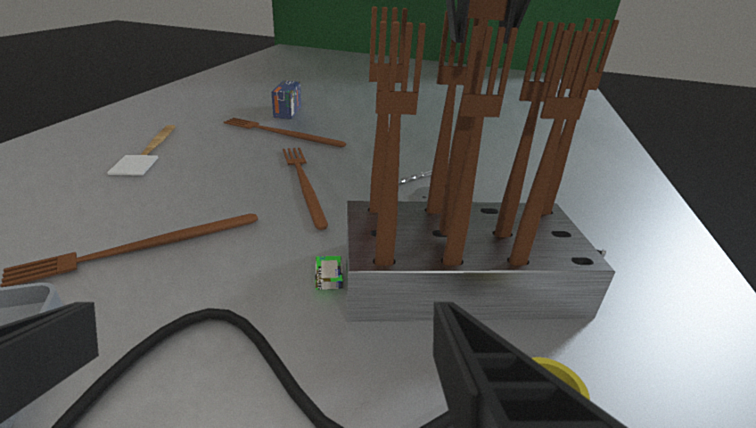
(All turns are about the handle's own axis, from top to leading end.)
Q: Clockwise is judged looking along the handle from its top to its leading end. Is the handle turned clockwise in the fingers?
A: Yes
